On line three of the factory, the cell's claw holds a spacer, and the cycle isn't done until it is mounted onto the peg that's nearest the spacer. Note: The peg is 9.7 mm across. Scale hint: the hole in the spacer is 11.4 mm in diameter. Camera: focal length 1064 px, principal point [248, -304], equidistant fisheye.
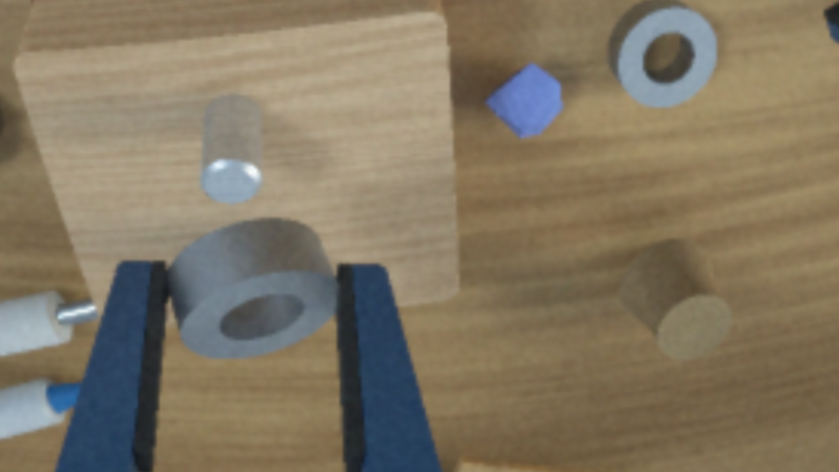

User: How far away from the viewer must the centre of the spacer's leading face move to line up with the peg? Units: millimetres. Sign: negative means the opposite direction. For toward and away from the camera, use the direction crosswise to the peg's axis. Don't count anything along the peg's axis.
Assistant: 8.1
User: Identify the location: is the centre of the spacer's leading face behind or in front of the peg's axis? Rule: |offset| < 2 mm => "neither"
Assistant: In front
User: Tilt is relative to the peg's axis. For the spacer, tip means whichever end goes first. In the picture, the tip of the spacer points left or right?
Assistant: left
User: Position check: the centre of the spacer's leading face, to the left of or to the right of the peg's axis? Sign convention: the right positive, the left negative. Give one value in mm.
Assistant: 2.2
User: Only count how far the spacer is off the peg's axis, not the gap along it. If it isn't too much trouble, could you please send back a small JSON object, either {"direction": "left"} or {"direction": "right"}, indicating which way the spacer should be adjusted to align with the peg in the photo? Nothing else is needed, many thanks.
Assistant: {"direction": "left"}
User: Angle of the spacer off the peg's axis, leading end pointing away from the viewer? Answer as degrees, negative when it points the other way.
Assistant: -8.4
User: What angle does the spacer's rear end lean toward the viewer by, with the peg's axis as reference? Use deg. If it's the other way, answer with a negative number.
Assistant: -8.4
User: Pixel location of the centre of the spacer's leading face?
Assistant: [243, 264]
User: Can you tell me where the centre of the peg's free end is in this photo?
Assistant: [230, 185]
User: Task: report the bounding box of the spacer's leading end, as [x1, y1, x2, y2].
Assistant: [165, 216, 319, 306]
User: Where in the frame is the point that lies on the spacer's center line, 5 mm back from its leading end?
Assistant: [253, 293]
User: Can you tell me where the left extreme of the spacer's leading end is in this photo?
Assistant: [165, 279]
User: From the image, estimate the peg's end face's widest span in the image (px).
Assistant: 52 px
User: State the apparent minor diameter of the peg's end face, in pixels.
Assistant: 36 px
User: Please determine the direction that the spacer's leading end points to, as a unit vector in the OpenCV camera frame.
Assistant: [-0.27, -0.43, 0.86]
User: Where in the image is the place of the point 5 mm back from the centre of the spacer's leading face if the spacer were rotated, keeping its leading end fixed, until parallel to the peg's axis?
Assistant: [242, 291]
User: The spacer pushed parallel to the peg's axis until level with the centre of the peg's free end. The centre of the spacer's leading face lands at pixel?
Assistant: [245, 148]
